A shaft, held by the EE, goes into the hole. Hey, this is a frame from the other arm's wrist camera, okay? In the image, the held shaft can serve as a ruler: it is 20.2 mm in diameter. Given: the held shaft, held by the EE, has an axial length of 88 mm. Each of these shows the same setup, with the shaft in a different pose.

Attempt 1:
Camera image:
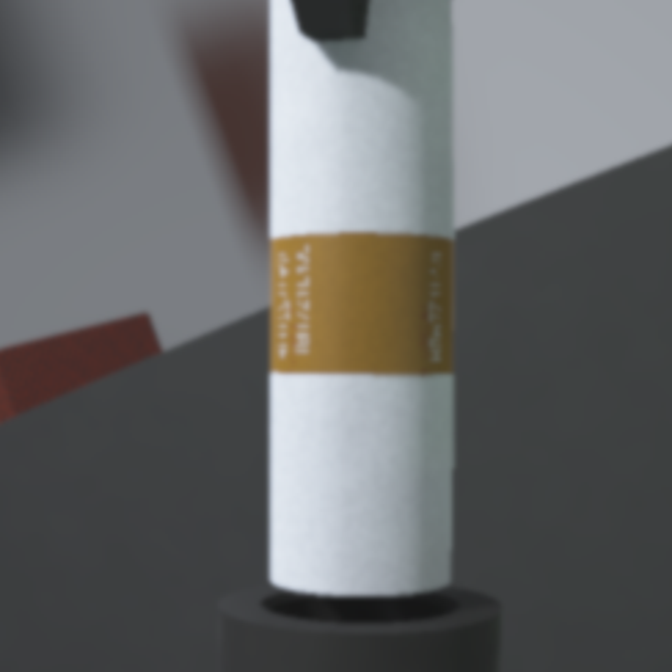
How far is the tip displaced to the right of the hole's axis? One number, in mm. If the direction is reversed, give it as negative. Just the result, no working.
0.0

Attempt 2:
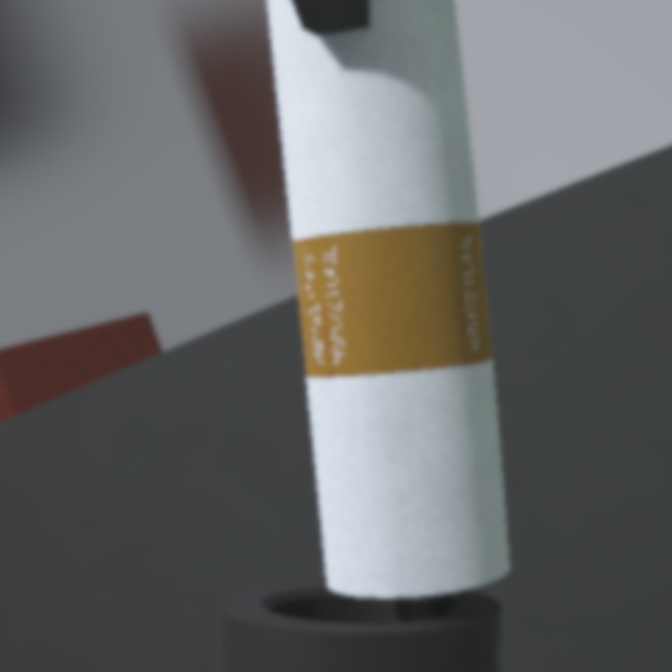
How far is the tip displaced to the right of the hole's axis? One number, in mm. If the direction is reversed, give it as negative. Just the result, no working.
6.5

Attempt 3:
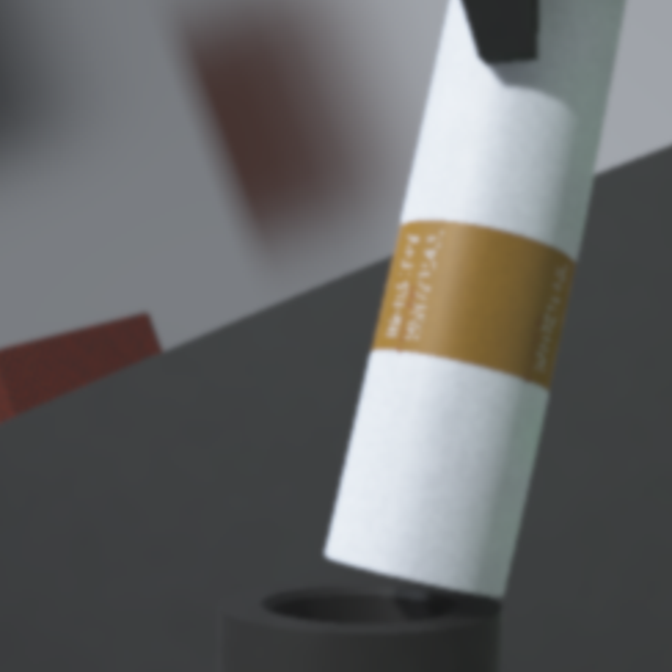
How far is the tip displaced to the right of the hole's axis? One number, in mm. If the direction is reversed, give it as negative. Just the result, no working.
6.0

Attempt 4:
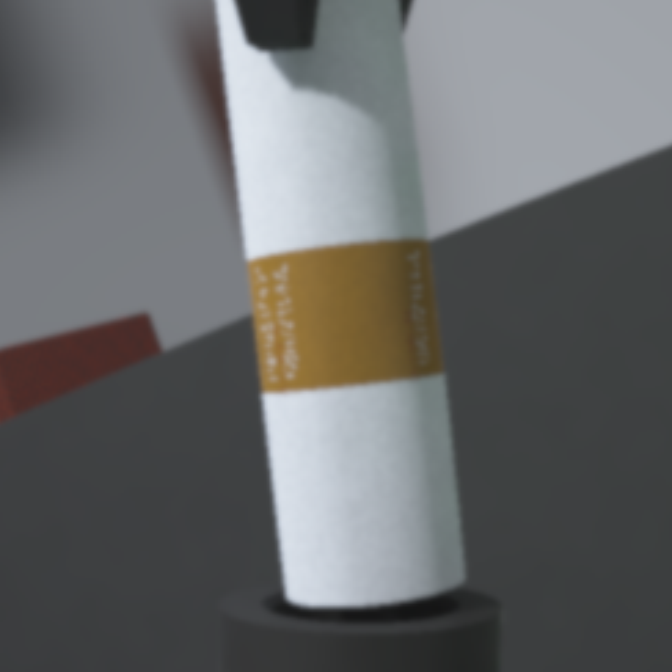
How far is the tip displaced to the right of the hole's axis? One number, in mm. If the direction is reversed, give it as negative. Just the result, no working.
1.8

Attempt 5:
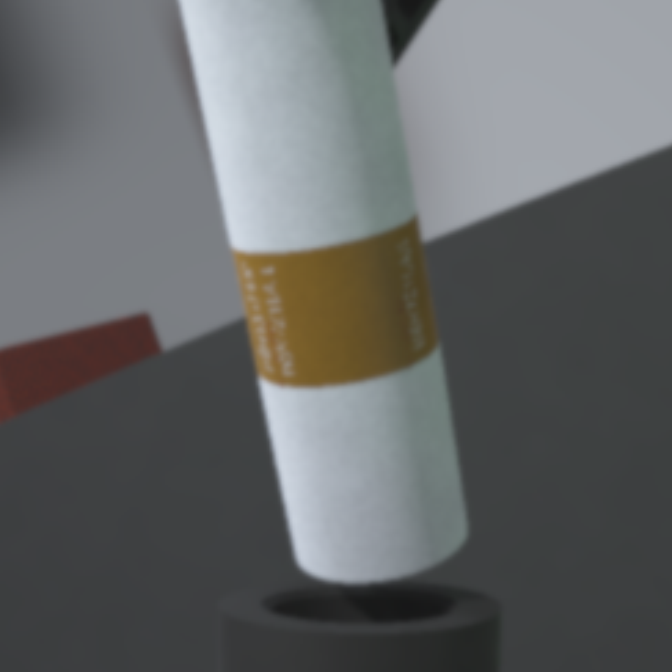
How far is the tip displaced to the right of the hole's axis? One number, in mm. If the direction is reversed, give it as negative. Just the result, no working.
2.4

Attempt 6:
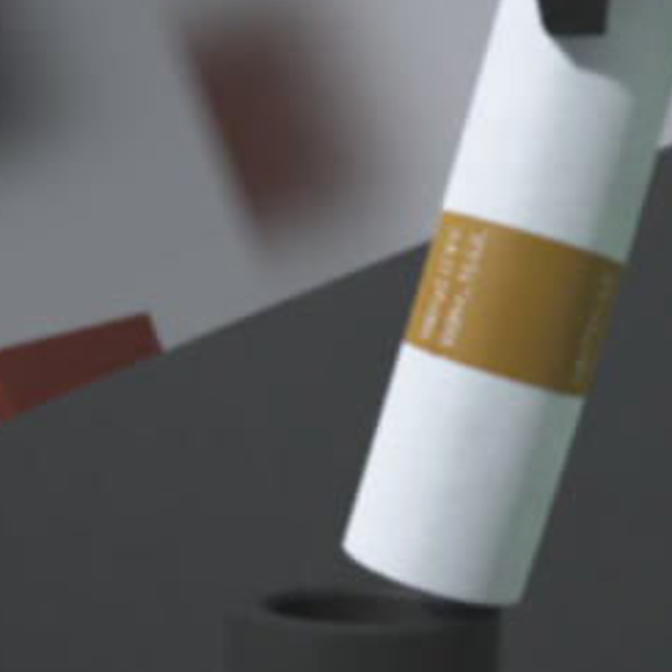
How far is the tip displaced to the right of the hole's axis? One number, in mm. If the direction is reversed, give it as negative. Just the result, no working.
8.0

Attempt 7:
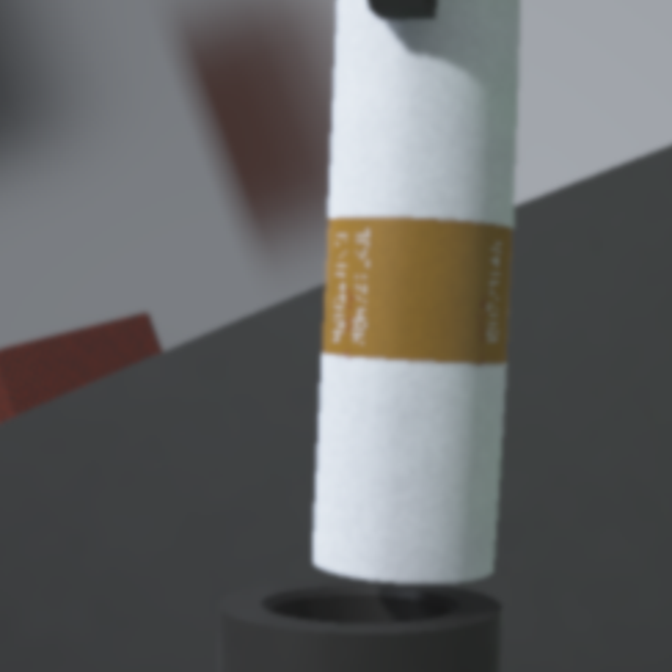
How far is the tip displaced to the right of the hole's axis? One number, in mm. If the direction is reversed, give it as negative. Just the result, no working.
4.8

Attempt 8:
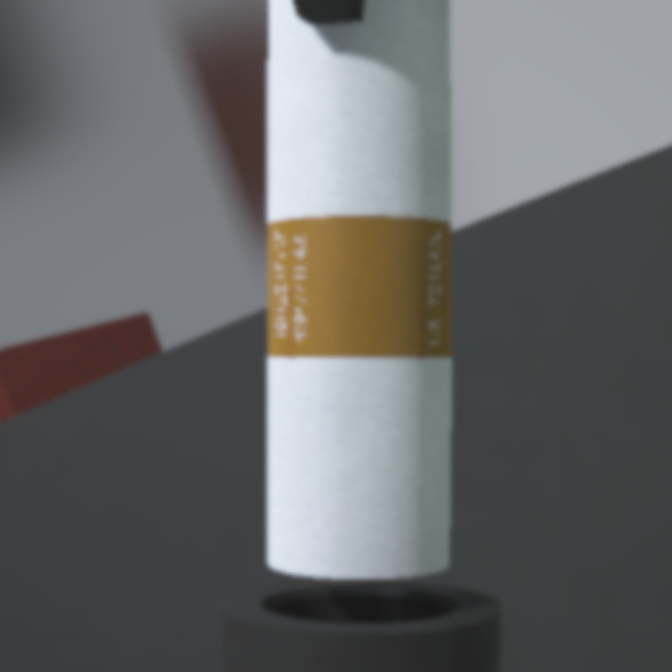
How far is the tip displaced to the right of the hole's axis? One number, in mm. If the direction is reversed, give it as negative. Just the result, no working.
-0.2
